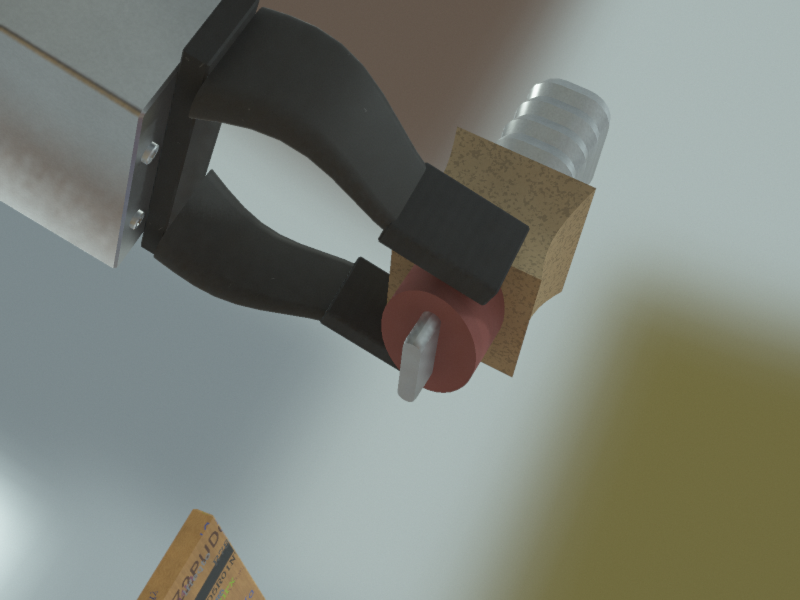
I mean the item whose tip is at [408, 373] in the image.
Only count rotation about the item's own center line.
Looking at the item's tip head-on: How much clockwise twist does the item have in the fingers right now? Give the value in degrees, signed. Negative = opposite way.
-18
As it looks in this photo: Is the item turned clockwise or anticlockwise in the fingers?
Anticlockwise
